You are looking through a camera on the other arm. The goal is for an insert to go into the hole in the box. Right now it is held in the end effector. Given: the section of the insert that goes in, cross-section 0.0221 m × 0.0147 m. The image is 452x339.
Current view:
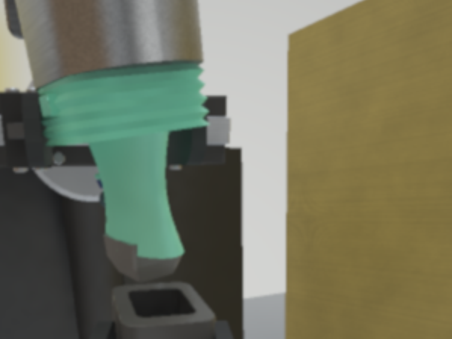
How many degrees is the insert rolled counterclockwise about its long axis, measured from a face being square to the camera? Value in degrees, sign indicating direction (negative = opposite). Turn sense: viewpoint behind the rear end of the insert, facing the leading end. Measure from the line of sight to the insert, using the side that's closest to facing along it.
23
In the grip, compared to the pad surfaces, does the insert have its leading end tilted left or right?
right
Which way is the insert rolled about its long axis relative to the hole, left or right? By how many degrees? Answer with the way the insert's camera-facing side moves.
17° right
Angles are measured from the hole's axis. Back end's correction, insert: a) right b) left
a
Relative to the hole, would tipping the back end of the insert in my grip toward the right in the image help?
Yes
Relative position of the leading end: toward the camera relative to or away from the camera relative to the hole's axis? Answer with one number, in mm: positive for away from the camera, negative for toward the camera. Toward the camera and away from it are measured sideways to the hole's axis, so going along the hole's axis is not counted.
4
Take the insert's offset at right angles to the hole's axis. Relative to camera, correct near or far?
Near
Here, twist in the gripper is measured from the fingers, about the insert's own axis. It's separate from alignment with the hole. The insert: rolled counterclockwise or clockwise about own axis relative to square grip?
counterclockwise
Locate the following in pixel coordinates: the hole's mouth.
(160, 301)
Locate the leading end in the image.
(145, 271)
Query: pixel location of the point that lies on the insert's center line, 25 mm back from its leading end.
(131, 184)
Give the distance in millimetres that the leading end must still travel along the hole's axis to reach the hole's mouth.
8 mm
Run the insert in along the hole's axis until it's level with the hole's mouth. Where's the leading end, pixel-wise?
(146, 296)
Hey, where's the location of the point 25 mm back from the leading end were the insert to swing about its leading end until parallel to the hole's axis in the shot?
(143, 183)
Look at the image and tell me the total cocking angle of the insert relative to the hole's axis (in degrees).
7
